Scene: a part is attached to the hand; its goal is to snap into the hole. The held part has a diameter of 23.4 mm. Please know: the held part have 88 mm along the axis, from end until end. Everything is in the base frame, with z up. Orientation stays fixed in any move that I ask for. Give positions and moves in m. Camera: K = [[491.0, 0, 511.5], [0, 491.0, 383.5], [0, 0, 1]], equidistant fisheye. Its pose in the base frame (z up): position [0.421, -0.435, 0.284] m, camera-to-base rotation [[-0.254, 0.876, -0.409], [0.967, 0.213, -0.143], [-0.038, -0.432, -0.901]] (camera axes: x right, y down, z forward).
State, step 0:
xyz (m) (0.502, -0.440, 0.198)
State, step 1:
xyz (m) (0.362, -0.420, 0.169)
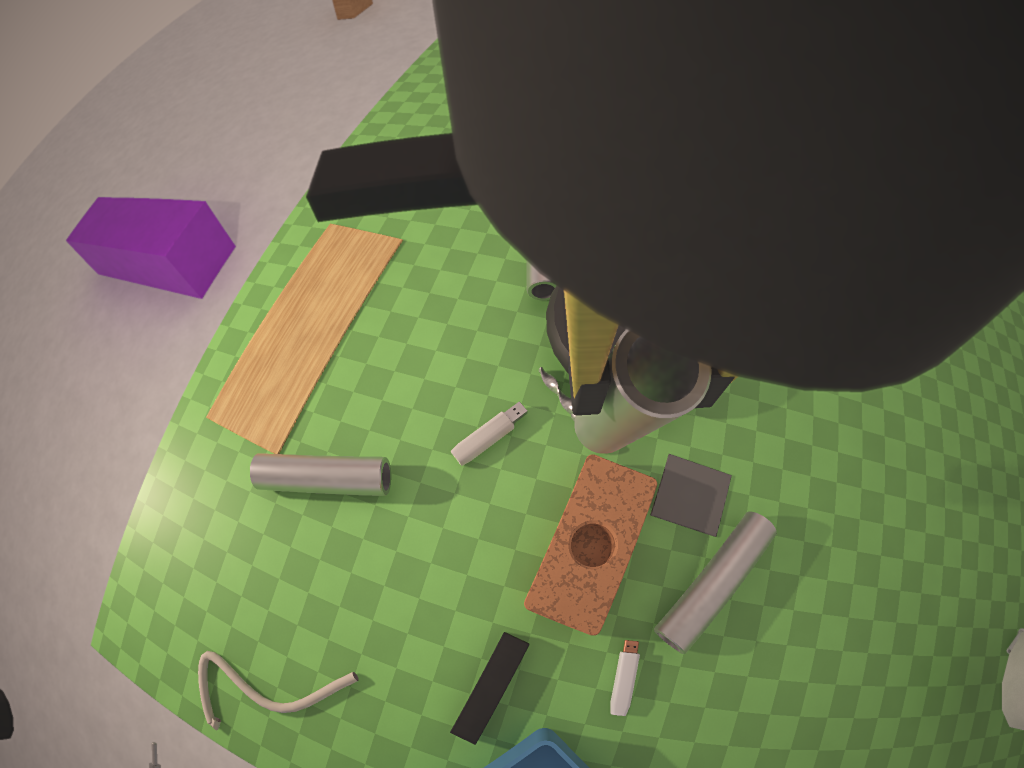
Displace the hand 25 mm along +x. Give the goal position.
(0.387, -0.420, 0.169)

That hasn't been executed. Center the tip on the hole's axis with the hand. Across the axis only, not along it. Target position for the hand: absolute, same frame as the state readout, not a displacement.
(0.397, -0.407, 0.169)
